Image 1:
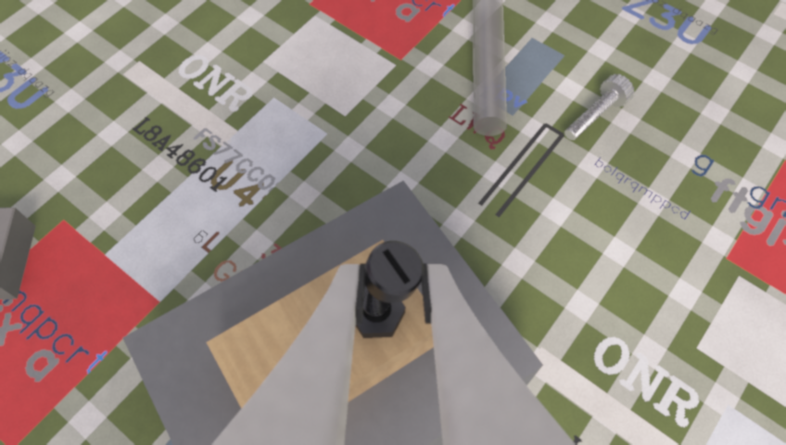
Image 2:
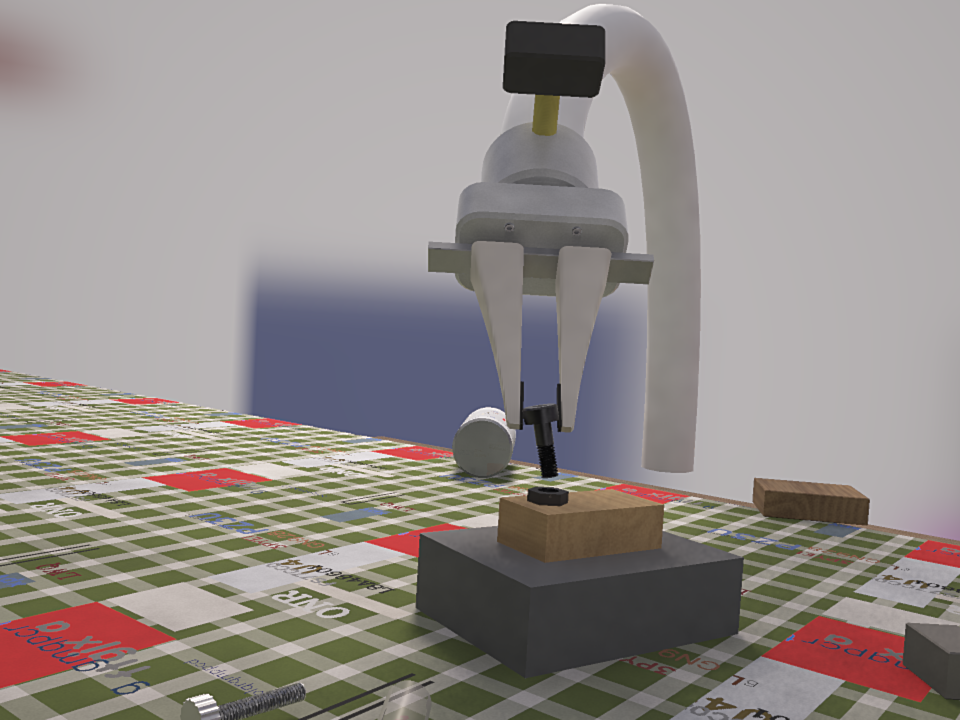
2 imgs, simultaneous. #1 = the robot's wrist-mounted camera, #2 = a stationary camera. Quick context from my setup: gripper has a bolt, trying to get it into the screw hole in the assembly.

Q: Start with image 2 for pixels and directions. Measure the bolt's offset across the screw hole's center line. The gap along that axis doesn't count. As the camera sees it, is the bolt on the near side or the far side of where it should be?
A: the far side
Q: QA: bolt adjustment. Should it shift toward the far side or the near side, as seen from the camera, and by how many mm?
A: Near side, 0.7 mm
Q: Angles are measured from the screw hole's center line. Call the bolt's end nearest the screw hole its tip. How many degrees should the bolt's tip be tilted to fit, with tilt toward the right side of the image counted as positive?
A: -12°
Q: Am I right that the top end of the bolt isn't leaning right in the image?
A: Yes
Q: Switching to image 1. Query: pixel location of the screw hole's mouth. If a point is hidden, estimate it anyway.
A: (376, 308)
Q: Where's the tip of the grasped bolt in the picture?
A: (374, 303)
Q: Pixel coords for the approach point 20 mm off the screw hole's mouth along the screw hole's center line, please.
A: (375, 284)
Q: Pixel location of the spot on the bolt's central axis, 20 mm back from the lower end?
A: (387, 280)
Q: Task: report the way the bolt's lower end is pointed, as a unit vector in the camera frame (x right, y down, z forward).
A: [-0.20, 0.42, 0.88]
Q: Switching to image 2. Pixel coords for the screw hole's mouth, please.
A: (548, 490)
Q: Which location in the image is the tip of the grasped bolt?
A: (549, 476)
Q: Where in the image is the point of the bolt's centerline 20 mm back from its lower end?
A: (543, 431)
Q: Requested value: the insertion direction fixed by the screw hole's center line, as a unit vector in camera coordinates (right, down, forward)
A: [-0.06, 1.00, 0.05]
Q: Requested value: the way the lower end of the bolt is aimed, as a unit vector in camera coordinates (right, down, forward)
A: [0.15, 0.99, 0.03]
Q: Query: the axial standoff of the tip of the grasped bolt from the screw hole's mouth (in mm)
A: 5.9
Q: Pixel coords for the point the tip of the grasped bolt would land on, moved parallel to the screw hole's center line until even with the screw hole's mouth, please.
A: (549, 490)
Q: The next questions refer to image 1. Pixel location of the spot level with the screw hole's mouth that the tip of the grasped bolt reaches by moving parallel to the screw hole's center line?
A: (375, 310)
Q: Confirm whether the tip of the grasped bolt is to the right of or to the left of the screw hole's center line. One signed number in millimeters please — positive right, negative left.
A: -0.5
